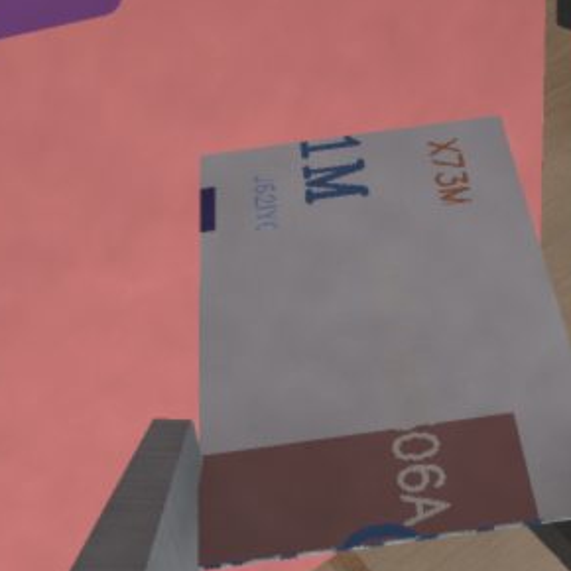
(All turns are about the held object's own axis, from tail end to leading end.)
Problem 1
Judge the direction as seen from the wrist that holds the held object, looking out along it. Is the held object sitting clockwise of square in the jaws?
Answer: No
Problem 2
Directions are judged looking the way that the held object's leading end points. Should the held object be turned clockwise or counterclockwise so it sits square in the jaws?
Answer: Clockwise
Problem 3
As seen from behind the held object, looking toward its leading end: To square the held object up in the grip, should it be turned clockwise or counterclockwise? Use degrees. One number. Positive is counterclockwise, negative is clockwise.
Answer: -4.5
